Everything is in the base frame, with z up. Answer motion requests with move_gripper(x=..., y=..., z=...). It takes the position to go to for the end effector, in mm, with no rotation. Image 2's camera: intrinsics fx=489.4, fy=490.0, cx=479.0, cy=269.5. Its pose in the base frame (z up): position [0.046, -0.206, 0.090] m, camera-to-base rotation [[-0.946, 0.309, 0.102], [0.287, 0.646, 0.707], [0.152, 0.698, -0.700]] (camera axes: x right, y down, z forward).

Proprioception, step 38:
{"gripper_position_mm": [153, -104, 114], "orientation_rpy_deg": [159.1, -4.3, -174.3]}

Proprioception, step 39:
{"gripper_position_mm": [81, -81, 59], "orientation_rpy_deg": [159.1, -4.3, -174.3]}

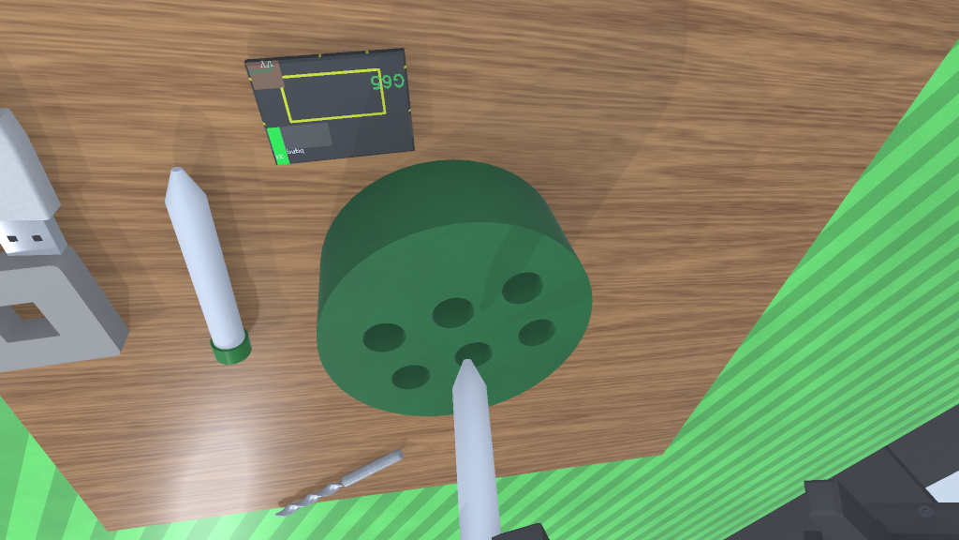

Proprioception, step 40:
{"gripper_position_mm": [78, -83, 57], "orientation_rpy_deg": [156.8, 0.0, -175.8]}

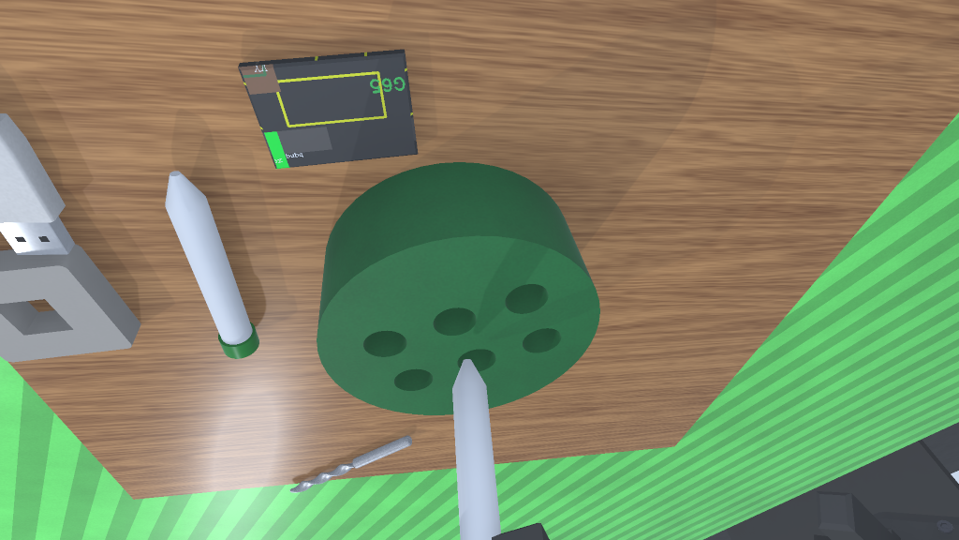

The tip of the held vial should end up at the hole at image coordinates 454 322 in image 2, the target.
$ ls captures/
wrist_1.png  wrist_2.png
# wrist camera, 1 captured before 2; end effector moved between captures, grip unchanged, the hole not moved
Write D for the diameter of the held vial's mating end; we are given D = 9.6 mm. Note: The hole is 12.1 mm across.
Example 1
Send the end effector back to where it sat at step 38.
move_gripper(x=153, y=-104, z=114)
